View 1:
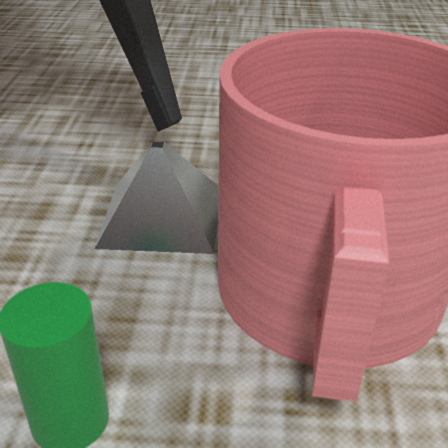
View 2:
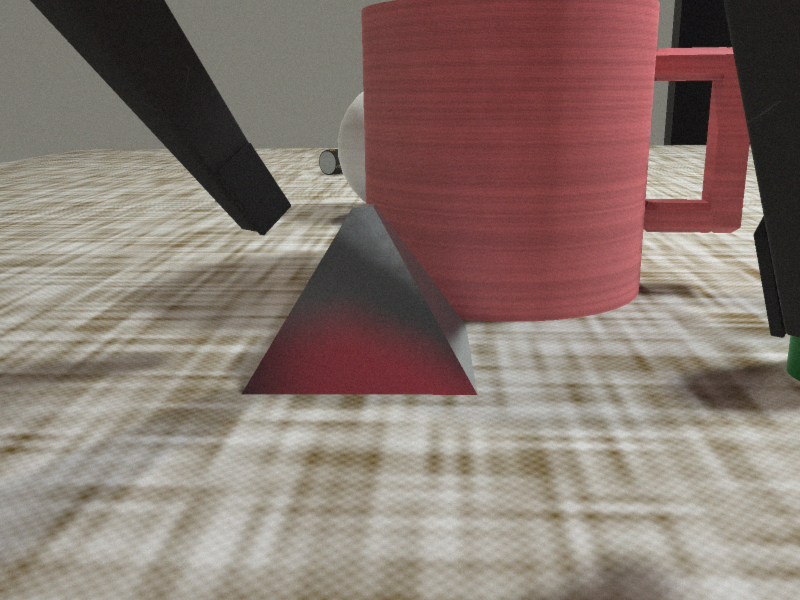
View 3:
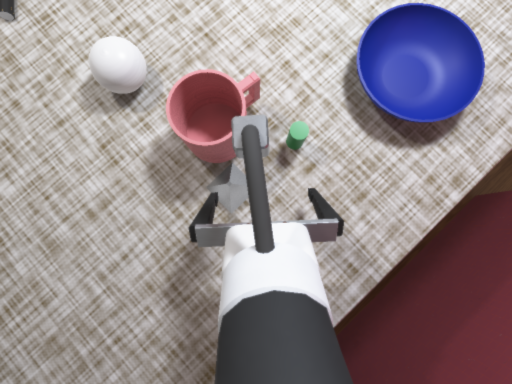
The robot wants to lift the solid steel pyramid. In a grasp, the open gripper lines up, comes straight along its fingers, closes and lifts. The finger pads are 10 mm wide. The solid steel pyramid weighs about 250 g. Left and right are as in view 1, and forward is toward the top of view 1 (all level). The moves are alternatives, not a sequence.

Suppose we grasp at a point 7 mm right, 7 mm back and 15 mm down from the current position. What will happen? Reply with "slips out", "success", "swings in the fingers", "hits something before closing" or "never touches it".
hits something before closing

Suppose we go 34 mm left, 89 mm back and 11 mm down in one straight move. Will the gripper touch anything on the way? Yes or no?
Yes

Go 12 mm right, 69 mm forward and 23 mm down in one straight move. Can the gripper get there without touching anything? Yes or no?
Yes

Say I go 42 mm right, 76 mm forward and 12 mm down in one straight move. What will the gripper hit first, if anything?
Nothing

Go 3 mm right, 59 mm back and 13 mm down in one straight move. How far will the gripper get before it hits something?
About 13 mm
